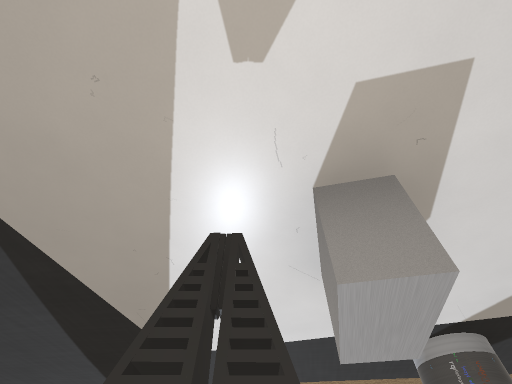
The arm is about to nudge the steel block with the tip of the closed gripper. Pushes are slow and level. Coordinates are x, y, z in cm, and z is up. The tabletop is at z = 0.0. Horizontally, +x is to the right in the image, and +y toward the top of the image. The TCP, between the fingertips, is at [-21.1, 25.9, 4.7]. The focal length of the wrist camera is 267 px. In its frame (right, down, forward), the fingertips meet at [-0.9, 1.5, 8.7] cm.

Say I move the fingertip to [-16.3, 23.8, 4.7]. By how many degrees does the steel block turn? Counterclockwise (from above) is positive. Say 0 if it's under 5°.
-16
